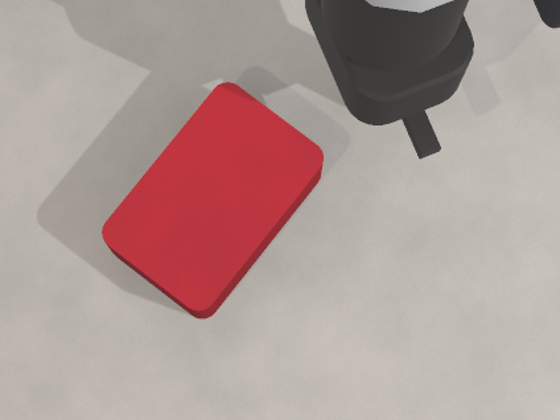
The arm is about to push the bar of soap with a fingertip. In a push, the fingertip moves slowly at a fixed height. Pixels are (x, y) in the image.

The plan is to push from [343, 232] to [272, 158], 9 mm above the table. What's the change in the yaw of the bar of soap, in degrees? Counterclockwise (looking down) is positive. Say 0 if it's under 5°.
29
